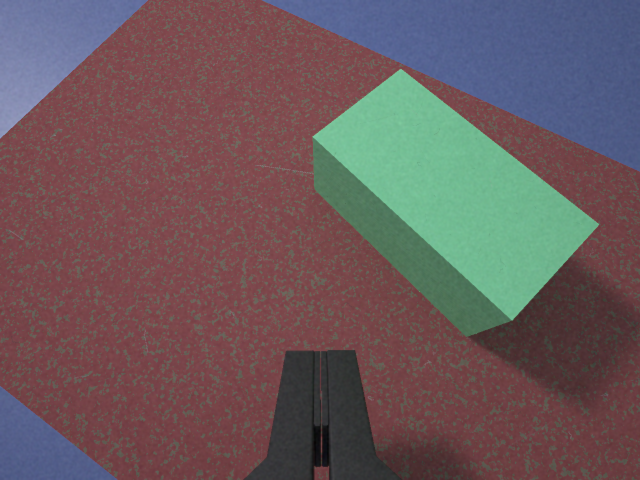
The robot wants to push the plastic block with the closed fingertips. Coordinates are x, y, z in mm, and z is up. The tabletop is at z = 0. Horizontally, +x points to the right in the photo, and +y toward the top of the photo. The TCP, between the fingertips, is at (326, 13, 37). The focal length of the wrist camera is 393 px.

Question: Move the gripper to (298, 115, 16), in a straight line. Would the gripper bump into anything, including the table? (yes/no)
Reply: no

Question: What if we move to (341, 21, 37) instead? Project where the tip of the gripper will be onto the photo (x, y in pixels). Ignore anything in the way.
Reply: (361, 345)

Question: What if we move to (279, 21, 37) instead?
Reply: (184, 346)

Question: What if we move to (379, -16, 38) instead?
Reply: (490, 468)

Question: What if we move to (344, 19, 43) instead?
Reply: (374, 350)

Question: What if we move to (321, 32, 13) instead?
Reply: (306, 324)

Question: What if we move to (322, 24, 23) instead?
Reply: (310, 341)

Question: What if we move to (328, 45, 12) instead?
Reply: (324, 293)
